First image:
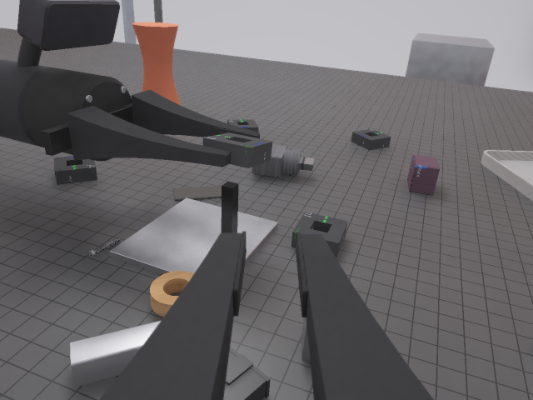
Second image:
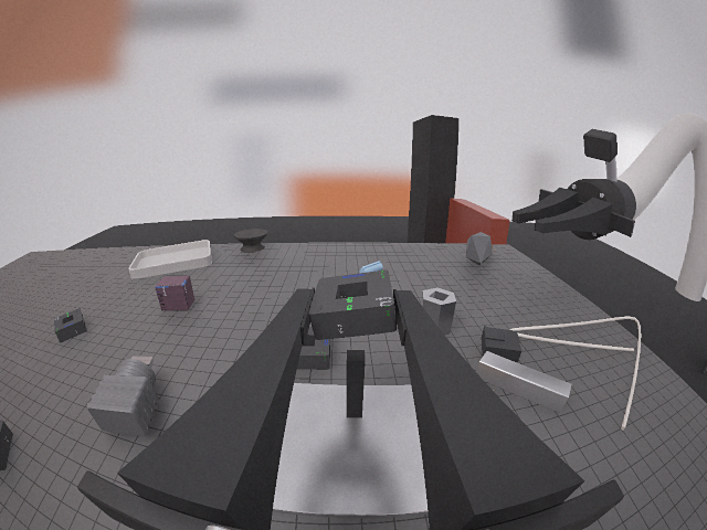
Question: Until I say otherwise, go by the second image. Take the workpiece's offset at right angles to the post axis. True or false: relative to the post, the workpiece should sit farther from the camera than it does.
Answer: False

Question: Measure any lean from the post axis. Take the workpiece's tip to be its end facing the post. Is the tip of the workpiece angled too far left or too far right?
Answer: Too far right

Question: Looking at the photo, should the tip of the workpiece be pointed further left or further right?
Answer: It should be pointed further left.
